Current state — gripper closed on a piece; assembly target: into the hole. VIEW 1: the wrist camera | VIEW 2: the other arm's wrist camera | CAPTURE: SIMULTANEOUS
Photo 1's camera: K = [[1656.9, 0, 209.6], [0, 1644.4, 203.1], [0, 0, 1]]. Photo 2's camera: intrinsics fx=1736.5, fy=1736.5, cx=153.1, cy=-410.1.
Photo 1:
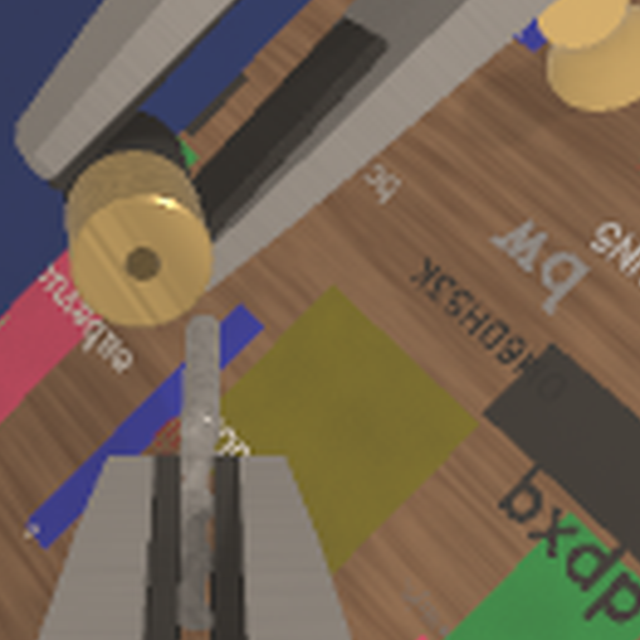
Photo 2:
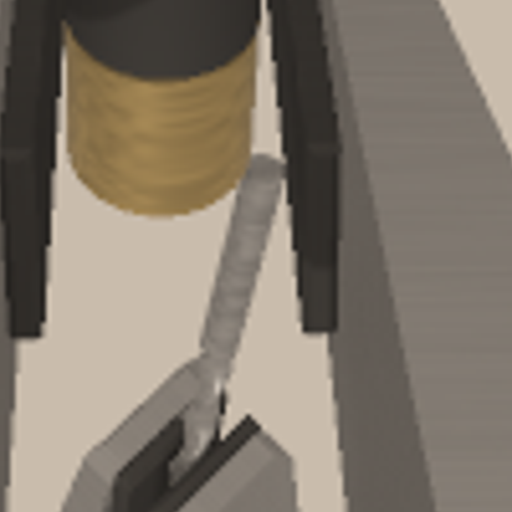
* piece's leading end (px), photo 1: [203, 328]
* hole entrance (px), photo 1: [142, 264]
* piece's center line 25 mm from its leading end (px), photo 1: [200, 435]
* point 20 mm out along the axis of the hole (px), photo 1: [158, 347]
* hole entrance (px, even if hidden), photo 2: [159, 144]
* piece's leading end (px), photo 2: [265, 168]
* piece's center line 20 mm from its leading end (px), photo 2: [227, 313]
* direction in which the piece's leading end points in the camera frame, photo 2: [0.13, -0.82, -0.55]
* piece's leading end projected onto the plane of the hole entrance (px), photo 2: [267, 143]
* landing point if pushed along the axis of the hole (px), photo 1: [200, 316]
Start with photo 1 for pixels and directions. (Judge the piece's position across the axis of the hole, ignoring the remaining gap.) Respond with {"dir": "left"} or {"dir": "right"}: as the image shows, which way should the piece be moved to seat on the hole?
{"dir": "left"}
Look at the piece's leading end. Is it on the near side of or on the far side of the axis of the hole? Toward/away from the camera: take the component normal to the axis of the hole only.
far side
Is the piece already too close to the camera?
No
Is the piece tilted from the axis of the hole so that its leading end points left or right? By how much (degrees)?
6 deg right
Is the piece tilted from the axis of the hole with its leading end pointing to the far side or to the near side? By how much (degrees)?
4 deg to the far side
